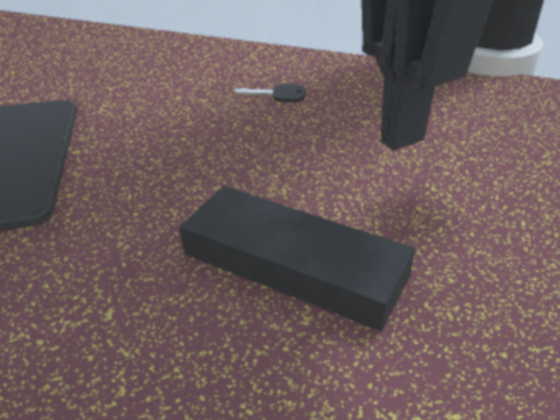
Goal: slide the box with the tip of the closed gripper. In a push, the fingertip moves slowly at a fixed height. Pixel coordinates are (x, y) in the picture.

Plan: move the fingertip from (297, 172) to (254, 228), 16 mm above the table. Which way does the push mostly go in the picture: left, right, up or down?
down

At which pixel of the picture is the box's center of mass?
(294, 251)

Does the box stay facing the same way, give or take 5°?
No
